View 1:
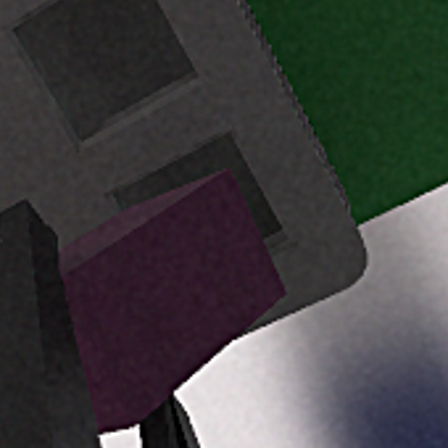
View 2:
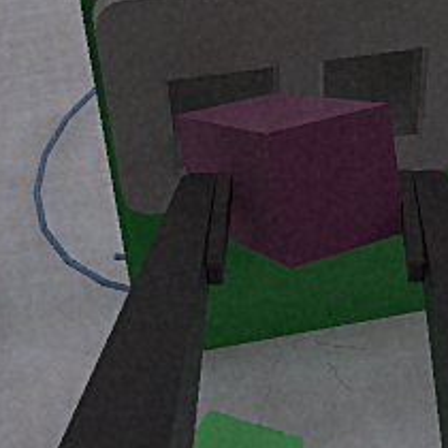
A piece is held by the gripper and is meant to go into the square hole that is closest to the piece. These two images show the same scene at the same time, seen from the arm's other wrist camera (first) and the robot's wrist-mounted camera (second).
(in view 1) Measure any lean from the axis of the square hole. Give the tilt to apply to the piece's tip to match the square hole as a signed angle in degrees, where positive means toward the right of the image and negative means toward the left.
-30°
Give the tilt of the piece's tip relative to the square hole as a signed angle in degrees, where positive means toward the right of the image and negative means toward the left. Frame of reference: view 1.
+30°
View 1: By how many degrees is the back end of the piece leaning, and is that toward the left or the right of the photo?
30°, toward the left.
